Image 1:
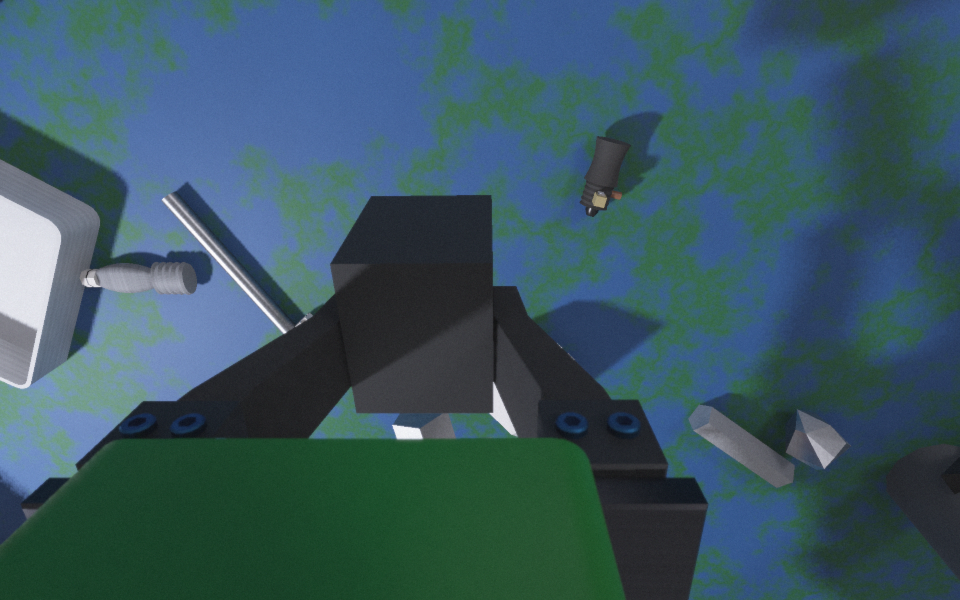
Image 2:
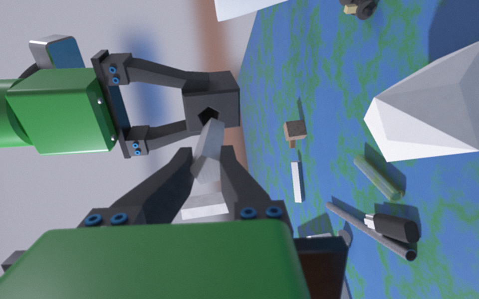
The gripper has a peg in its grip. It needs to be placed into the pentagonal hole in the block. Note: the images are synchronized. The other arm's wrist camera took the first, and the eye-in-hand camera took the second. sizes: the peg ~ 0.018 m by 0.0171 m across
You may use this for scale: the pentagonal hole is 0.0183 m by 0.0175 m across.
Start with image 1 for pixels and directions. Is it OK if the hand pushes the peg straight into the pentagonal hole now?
Not yet. Tilt the peg's back end 11° left and 13° farther from the camera, pivoting on its tip. Twist it 11° clockwise, as seen from its back end. Shift the peg 1 mm right and 2 mm closer to the camera. Then push it straight in.
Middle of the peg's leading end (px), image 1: (420, 413)
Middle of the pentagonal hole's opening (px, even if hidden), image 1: (419, 372)
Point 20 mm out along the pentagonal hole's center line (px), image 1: (424, 422)
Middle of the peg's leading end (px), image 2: (214, 128)
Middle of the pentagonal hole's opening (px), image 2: (209, 117)
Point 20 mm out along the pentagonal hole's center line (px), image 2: (212, 129)
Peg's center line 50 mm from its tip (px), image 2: (209, 154)
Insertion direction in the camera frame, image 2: [-0.21, -0.57, 0.79]
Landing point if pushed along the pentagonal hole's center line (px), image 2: (211, 118)
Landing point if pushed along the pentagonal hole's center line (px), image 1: (415, 368)

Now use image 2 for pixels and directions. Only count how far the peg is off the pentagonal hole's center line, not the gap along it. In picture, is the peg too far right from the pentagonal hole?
Yes

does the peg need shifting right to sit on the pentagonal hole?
no

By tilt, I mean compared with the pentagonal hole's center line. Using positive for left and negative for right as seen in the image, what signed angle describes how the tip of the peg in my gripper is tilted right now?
-8°

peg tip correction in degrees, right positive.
-8
